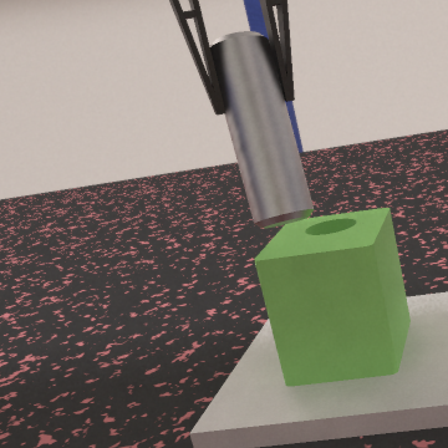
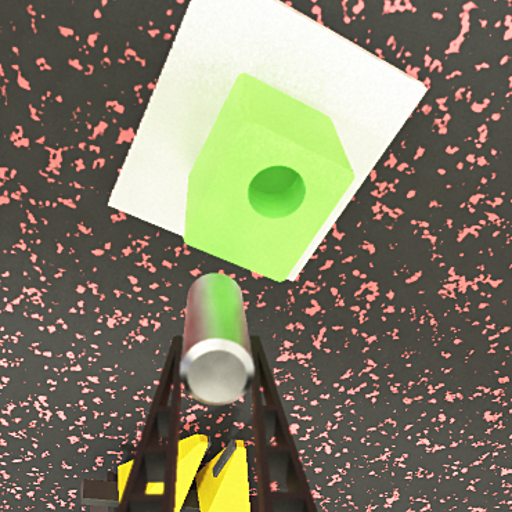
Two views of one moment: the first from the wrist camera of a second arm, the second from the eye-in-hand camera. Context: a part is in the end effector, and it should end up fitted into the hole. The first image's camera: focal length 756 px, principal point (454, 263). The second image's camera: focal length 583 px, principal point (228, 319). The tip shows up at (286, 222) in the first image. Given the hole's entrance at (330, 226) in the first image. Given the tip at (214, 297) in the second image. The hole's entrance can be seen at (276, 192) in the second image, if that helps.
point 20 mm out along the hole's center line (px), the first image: (319, 174)
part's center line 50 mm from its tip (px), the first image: (245, 69)
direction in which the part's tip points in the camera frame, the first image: [0.25, 0.97, 0.04]
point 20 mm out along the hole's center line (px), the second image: (281, 223)
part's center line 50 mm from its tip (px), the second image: (216, 360)
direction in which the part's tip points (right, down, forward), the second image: [-0.03, -0.37, 0.93]
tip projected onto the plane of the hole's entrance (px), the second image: (214, 275)
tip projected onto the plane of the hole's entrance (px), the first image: (295, 262)
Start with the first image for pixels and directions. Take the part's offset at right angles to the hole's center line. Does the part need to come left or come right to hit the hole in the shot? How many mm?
Right, 15 mm
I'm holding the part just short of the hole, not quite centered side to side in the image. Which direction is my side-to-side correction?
Rightward.
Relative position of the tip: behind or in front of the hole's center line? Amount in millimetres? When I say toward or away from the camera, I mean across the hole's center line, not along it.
in front, 37 mm
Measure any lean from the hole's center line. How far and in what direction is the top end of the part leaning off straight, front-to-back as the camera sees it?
17° away from the camera
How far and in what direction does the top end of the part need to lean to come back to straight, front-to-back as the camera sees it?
17° toward the camera
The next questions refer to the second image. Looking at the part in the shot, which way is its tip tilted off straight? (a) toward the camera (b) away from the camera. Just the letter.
b
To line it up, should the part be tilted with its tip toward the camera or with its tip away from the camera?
Tilt it 17° with its tip toward the camera.
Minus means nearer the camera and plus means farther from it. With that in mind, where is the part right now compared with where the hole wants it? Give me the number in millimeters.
+31 mm
